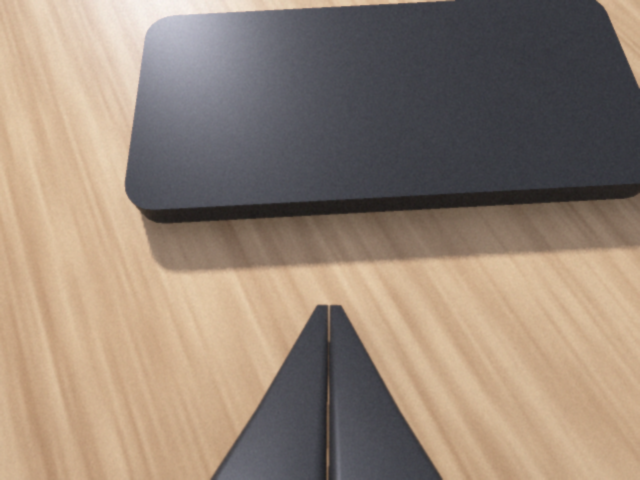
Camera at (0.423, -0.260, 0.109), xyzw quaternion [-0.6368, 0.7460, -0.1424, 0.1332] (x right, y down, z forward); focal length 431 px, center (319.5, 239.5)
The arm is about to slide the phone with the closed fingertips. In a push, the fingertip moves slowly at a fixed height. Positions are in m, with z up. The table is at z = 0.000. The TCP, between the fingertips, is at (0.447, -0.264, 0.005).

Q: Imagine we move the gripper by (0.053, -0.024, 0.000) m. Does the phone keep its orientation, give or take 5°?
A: Yes

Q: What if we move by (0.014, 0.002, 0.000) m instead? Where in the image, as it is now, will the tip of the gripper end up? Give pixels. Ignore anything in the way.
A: (311, 260)
